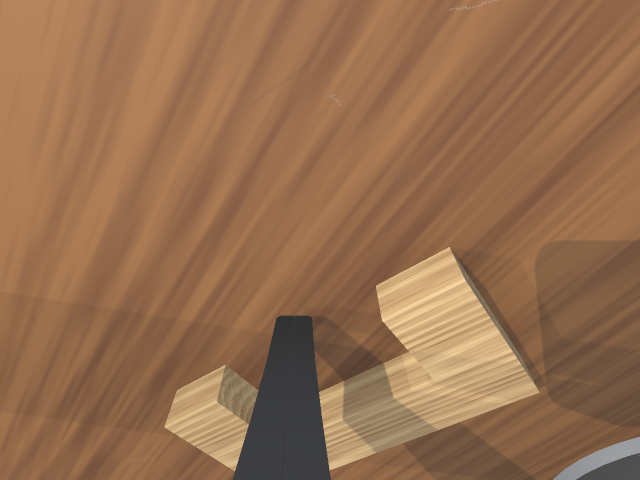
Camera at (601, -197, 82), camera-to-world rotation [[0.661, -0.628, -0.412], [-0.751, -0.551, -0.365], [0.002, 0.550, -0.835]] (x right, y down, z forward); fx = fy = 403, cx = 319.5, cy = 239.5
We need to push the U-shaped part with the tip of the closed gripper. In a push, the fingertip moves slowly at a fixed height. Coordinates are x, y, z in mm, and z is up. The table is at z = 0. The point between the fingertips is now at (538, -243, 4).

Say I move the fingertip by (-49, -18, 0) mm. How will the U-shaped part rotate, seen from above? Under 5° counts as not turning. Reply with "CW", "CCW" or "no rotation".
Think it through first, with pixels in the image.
The push goes from (294, 321) to (242, 426).
In the image, it goes mostly down.
The center of mass is at (352, 399). Projected to the push's height, it's at (352, 393).
The push's line passes left of the center of mass.
Pushing down, left of the center of mass, turns it counterclockwise.
Answer: CCW

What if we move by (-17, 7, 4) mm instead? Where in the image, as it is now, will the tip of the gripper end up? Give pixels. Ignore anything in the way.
(234, 353)

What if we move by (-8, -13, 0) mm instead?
(312, 358)
